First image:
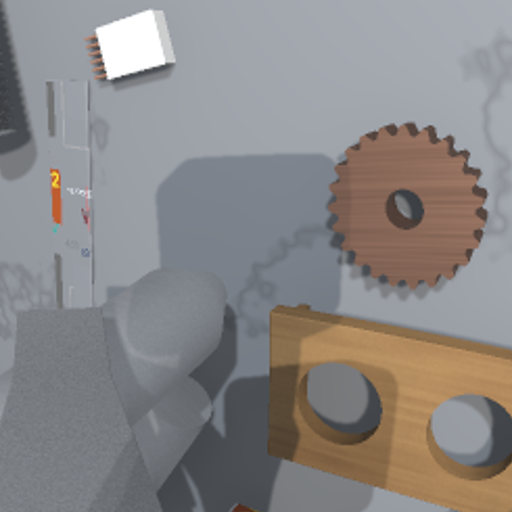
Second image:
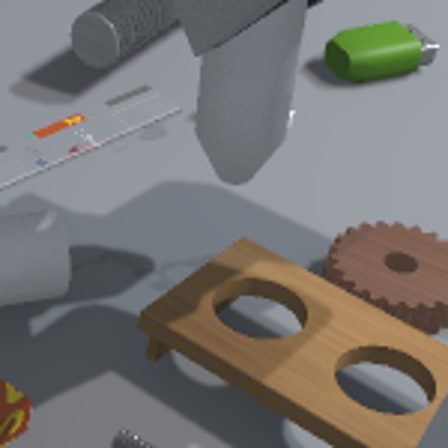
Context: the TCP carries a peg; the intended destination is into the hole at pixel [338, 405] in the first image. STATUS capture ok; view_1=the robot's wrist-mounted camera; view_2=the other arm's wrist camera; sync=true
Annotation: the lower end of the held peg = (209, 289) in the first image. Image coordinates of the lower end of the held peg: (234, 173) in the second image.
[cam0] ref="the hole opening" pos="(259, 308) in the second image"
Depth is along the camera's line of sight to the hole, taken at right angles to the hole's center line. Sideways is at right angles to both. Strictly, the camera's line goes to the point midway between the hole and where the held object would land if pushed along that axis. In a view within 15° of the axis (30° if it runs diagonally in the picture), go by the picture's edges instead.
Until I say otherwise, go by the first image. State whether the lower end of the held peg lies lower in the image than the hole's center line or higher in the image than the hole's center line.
Higher
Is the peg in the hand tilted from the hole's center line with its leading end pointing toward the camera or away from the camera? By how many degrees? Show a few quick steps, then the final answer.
Leading end at (209, 289)
30 mm back along its center line: (139, 345)
If it were straight, that would be at (141, 334)
The difference has a component of 10.2 px away from the camera
At about 3.33 px/mm, that's 10.2 / 3.33 = 3.1 mm
Its rear end leans asin(3.1 / 30) = 6° that way, so its leading end points toward the camera
Answer: Toward, 6°
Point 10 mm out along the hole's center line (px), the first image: (325, 423)
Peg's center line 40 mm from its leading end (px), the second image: (251, 45)
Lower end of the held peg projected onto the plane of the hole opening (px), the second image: (227, 204)
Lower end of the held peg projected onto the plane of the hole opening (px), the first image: (229, 276)
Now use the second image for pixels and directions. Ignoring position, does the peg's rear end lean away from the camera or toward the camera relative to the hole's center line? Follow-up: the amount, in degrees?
Toward, 4°
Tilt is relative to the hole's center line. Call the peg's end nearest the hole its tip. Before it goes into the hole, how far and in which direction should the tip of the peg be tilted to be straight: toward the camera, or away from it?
4° toward the camera
